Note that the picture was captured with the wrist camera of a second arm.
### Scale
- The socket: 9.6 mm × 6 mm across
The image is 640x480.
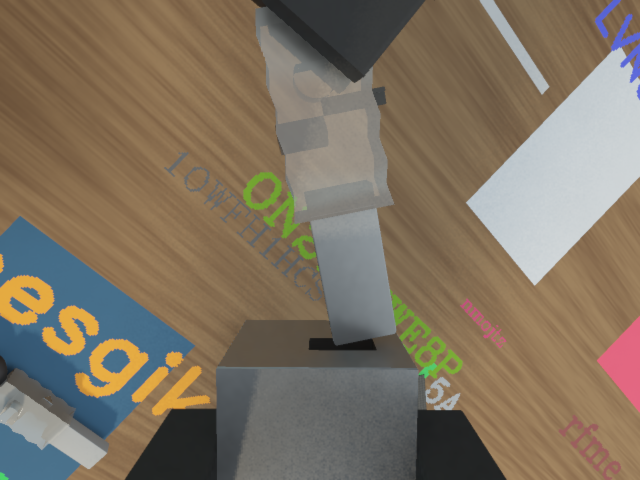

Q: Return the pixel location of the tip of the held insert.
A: [362, 332]
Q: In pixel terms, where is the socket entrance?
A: [341, 344]
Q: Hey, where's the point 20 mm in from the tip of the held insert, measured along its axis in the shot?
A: [339, 201]
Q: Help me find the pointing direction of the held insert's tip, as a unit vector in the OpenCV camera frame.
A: [0.19, 0.96, 0.22]
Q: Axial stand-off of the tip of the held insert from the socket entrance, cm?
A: 0.13 cm
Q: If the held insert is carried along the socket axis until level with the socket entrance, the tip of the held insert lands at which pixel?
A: [362, 340]
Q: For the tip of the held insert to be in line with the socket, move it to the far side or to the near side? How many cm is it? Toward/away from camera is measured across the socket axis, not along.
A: 0.19 cm to the near side
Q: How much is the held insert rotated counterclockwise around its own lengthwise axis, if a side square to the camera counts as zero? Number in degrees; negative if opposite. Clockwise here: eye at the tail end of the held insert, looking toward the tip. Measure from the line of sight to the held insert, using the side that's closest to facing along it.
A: +4
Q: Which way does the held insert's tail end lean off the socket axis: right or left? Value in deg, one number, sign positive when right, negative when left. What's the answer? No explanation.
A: -10
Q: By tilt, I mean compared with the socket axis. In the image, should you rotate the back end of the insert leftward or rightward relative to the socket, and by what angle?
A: Rightward, 10°
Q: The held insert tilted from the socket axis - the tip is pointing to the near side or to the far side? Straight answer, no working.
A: far side
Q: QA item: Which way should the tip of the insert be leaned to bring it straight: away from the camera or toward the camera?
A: The tip should be leaned 9° toward the camera.
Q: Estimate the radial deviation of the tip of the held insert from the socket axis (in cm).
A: 0.37
